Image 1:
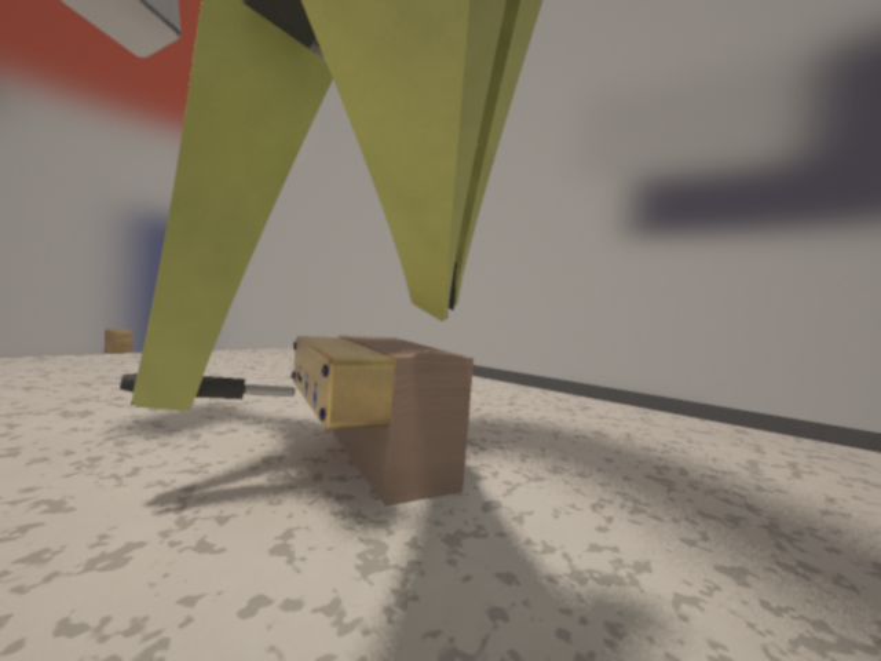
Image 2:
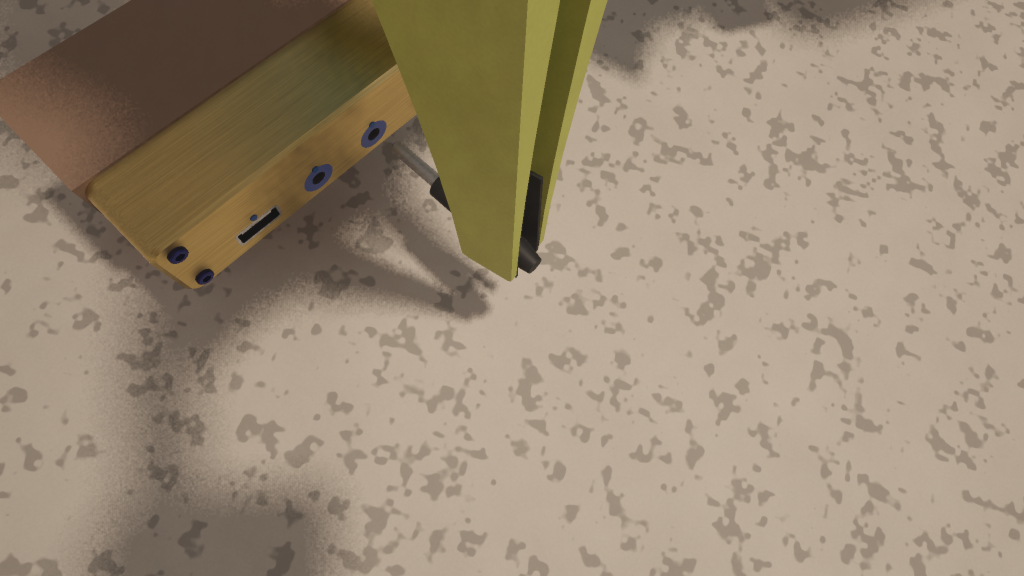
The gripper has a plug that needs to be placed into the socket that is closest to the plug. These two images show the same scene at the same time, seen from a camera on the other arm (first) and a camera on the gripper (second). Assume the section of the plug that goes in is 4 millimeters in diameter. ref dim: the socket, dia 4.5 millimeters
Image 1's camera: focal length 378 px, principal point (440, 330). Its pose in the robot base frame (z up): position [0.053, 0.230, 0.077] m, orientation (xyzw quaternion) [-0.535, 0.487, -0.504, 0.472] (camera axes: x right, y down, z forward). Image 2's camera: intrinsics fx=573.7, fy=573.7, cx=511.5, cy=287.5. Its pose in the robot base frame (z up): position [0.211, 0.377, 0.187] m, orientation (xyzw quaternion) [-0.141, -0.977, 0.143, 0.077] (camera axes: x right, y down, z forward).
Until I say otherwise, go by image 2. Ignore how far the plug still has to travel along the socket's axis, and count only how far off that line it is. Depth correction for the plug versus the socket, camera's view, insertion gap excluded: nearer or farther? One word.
farther
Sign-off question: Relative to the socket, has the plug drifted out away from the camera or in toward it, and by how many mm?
In toward the camera, 2 mm
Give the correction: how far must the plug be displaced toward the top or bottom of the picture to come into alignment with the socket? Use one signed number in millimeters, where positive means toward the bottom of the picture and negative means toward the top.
+2 mm
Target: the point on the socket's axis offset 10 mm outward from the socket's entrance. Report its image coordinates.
(397, 156)
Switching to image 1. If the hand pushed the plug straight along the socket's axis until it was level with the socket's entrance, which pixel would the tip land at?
(315, 391)
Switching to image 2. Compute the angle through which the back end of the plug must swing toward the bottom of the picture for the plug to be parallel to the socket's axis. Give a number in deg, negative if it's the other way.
2
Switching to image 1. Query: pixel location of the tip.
(294, 391)
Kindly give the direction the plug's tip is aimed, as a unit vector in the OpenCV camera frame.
[0.87, 0.14, 0.48]
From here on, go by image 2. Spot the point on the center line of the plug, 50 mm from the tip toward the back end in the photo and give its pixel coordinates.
(524, 257)
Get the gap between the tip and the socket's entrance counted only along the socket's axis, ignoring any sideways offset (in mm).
8 mm
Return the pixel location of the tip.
(395, 145)
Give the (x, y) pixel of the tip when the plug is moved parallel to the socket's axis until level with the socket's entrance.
(375, 127)
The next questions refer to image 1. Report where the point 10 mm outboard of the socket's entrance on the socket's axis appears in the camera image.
(288, 397)
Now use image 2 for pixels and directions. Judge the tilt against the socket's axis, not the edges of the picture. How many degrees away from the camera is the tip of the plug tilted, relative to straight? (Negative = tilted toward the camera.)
5°
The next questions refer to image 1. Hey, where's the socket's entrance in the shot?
(315, 396)
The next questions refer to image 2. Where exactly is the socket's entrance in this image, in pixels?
(373, 134)
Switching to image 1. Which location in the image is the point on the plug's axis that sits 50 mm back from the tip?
(136, 382)
